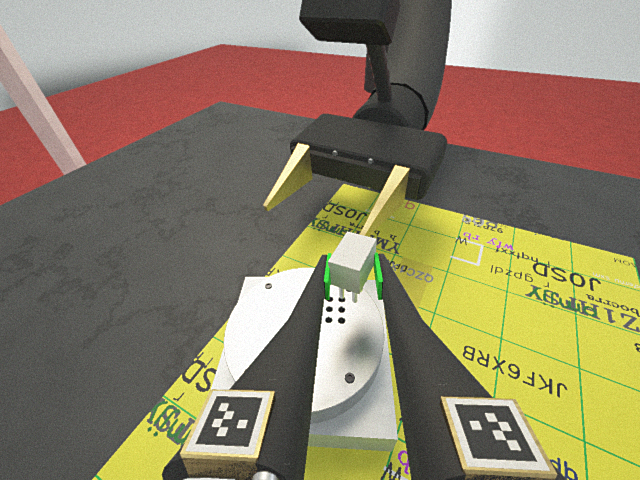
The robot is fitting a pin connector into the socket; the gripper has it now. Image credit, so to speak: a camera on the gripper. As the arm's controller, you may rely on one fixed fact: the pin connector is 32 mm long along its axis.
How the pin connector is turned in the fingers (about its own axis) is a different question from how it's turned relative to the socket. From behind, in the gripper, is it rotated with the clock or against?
with
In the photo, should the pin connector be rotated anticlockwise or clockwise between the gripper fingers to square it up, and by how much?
It should be rotated 23° anticlockwise between the fingers.
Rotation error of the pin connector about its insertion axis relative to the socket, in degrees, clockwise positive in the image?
+23
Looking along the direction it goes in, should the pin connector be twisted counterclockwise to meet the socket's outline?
Yes.
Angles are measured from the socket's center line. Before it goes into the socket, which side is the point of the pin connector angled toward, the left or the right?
It's angled toward the right.
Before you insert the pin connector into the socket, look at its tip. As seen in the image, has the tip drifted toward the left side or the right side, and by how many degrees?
The right side, 3 degrees
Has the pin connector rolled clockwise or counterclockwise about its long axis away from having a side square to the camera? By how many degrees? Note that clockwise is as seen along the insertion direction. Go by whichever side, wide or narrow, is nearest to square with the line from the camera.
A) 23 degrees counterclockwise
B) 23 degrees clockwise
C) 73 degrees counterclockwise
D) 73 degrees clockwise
B
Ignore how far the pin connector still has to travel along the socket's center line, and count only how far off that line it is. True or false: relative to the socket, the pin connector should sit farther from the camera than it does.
True
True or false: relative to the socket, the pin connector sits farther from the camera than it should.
False
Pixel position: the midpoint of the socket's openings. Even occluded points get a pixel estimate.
(335, 309)
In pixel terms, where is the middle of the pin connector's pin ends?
(353, 288)
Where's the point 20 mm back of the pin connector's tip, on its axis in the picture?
(353, 265)
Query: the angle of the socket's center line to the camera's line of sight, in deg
34
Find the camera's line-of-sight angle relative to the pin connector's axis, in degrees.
39
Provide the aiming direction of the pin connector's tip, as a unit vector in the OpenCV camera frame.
[0.08, 0.74, 0.67]
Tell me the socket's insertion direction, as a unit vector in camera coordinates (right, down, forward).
[0.03, 0.73, 0.68]
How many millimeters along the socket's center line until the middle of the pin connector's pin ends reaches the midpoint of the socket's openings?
24 mm
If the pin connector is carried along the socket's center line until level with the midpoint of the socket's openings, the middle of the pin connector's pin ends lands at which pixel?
(352, 311)
